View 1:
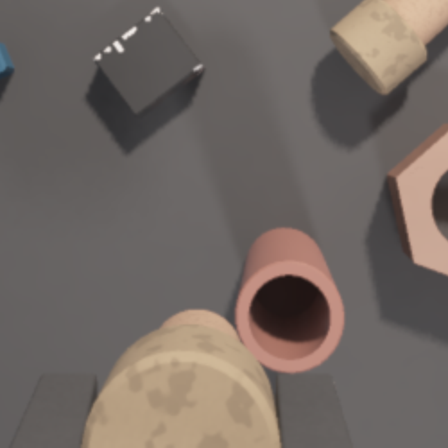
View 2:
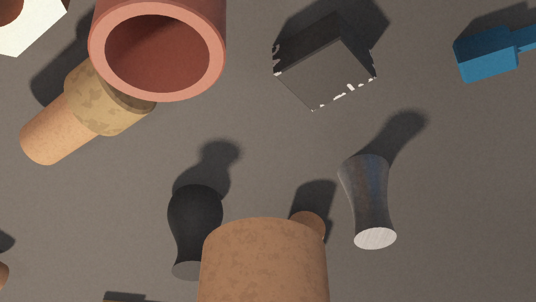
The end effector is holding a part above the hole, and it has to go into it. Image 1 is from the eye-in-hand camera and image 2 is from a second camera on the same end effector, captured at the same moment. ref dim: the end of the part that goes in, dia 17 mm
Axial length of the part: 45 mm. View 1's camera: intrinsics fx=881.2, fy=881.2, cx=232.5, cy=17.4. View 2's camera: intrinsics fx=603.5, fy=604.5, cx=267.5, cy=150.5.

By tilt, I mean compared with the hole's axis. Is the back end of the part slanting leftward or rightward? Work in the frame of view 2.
It slants leftward.
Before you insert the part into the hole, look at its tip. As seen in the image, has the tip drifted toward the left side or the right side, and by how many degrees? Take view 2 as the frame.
The right side, 3 degrees
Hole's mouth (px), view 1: [289, 316]
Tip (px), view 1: [196, 358]
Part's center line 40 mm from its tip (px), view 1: [183, 442]
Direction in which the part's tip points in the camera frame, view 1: [0.00, 0.12, 0.99]
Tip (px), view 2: [264, 250]
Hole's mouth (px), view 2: [157, 56]
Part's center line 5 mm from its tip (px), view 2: [263, 286]
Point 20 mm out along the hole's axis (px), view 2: [147, 149]
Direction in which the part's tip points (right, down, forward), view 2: [0.00, -0.77, 0.64]
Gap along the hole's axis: 37.1 mm
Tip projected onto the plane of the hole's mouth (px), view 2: [256, 56]
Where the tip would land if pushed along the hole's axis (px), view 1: [211, 313]
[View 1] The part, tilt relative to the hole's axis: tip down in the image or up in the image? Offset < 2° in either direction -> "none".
none
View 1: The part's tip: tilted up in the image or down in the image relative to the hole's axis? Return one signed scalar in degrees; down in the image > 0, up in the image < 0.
-1
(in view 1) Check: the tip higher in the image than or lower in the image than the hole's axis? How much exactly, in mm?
Higher, 0.5 mm
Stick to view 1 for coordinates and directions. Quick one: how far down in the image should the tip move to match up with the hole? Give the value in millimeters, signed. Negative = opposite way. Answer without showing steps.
0.5
